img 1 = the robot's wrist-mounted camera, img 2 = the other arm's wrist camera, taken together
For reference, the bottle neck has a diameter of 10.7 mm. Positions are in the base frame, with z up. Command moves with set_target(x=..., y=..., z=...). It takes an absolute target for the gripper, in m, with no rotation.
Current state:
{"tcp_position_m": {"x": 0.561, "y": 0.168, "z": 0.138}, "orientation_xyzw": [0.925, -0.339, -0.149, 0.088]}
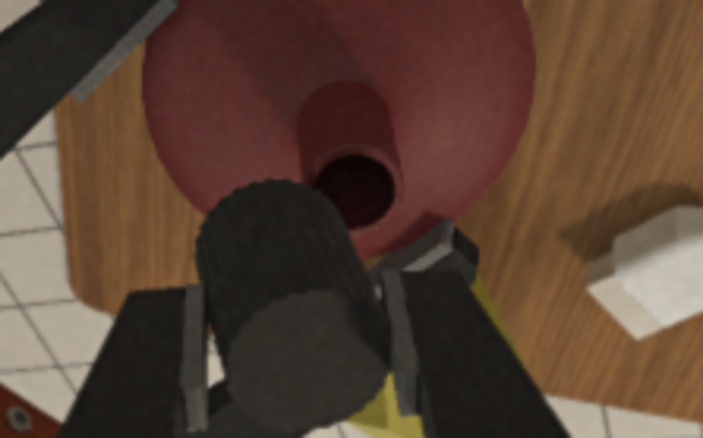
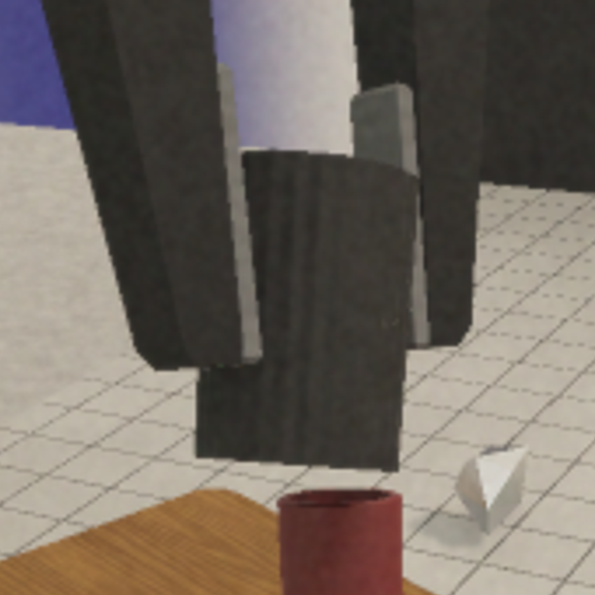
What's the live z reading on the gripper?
0.138 m
